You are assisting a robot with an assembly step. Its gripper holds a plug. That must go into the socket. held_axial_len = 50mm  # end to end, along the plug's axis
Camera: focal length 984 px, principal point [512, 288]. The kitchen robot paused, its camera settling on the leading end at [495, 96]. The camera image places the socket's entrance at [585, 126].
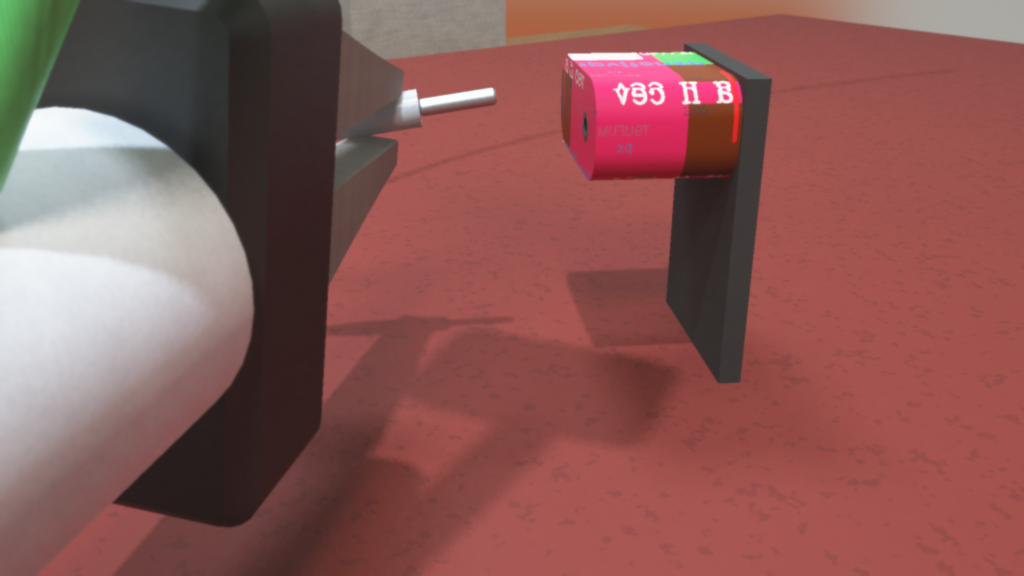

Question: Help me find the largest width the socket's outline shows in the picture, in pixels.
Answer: 18 px

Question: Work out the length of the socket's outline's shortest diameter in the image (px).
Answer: 3 px

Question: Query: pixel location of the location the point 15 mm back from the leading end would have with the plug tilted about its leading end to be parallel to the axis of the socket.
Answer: [431, 97]

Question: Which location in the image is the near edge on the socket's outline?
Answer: [587, 126]

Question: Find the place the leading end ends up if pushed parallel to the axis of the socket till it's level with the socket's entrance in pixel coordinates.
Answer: [584, 94]

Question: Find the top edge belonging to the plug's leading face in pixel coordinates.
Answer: [494, 90]

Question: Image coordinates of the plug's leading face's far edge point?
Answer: [495, 96]

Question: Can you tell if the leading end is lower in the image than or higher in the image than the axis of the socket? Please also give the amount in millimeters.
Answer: higher, 7.4 mm

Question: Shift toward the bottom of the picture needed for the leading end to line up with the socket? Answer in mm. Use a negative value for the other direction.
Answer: 7.4

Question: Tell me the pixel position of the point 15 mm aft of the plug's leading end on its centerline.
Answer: [431, 106]

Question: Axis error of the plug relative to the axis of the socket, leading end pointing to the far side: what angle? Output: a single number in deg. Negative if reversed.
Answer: -2

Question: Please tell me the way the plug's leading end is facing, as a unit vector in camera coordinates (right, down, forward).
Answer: [0.99, -0.17, 0.04]

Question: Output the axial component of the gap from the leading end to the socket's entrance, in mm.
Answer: 20.9 mm
